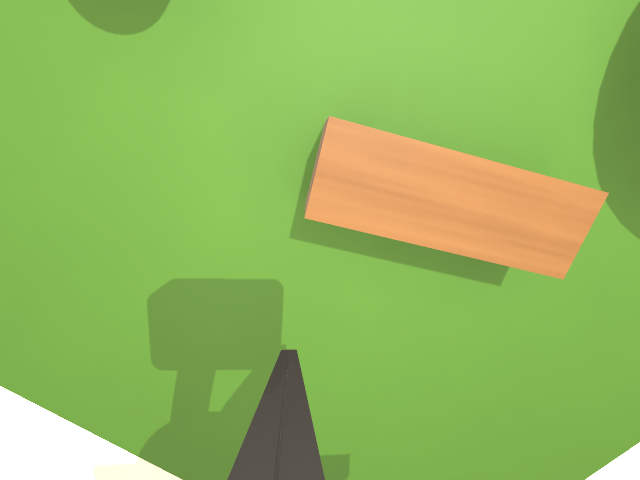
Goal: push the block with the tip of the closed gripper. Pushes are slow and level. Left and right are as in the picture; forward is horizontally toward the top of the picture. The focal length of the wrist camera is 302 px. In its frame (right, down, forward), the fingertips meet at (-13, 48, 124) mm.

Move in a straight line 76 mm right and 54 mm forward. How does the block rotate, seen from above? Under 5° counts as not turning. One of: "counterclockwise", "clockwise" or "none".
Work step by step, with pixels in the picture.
The push goes from (289, 356) to (492, 228).
In the picture, it goes mostly right.
The center of mass is at (440, 198). Projected to the push's height, it's at (450, 202).
The push's line passes below the center of mass.
Pushing right, below the center of mass, turns it counterclockwise.
Answer: counterclockwise

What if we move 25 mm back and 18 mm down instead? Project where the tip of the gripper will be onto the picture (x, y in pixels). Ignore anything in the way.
(293, 375)

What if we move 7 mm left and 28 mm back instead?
(276, 409)
